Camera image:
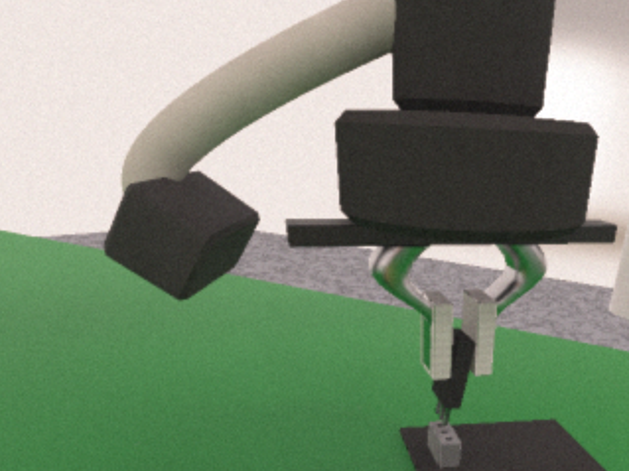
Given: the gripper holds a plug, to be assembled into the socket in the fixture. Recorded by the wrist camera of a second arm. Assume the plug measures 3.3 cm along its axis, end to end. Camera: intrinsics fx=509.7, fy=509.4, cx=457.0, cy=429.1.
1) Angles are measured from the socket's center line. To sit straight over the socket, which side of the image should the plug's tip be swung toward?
Right
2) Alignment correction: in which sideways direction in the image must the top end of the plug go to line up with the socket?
Left
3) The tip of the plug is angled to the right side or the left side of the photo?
It is angled to the left side.
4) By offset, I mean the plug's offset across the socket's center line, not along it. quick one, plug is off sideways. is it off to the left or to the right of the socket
to the left
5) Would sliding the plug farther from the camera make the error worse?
Yes
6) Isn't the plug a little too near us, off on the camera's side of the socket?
No
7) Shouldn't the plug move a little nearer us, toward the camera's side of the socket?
Yes
